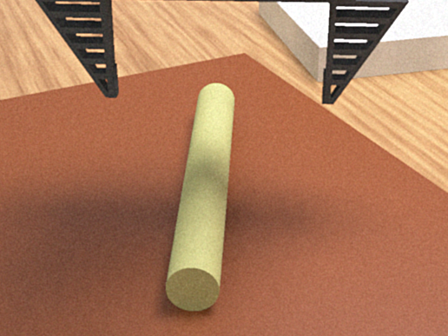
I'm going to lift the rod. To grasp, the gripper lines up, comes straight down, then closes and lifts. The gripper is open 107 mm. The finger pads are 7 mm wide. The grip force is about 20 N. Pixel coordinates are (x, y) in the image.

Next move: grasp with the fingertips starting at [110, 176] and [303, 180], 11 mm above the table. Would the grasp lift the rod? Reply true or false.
true
